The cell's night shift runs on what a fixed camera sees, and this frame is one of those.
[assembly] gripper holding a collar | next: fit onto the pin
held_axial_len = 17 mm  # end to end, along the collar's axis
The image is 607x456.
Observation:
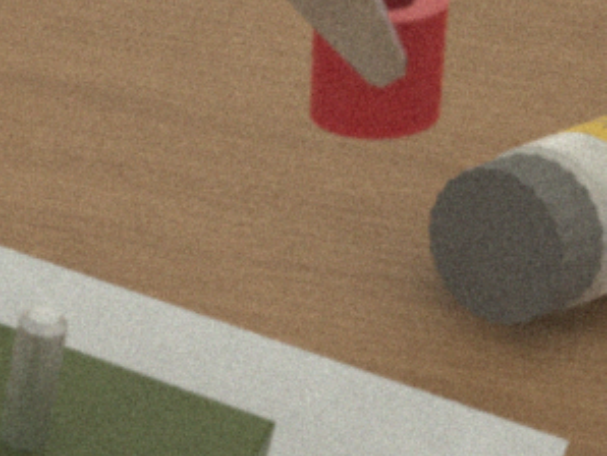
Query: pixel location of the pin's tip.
x=44, y=314
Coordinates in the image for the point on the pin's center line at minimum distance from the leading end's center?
x=85, y=70
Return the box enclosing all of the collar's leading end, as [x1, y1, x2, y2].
[309, 90, 439, 140]
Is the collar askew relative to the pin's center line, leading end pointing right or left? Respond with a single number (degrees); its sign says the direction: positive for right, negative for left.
10.5
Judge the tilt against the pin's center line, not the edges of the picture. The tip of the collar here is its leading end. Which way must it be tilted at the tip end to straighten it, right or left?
left
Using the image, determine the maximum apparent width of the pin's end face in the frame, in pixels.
31 px
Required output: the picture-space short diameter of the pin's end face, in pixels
17 px
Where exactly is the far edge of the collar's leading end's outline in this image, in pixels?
x=376, y=90
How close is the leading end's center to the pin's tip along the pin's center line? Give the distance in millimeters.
42.9 mm
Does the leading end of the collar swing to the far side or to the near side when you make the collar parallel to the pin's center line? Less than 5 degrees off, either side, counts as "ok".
ok
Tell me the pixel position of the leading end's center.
x=374, y=115
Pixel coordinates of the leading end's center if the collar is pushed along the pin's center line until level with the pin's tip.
x=307, y=360
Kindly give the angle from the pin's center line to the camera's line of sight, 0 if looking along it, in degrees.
55.8 degrees
